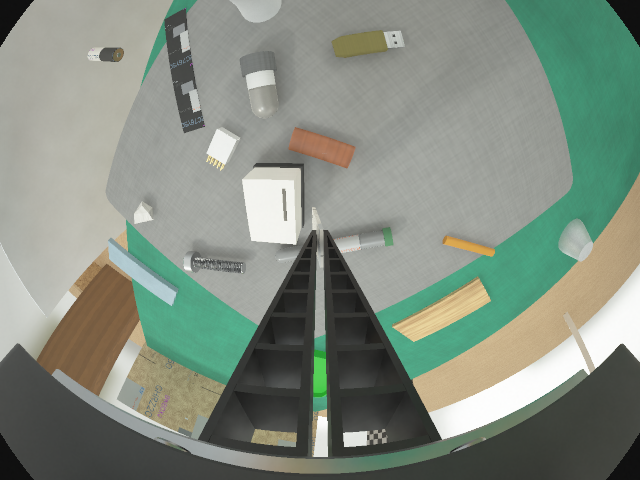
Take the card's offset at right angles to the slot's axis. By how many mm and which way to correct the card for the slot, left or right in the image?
22.2 mm left
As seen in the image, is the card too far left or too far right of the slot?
Too far right
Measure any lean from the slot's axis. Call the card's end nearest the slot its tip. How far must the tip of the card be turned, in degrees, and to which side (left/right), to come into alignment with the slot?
11.4 degrees, right
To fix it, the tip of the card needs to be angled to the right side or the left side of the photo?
It needs to be angled to the right side.
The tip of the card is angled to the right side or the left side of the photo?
It is angled to the left side.
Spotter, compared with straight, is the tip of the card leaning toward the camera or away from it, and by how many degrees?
Away from the camera, 11.0°
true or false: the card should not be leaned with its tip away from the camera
true
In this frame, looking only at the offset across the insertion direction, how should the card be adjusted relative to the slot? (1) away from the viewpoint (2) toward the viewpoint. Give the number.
2
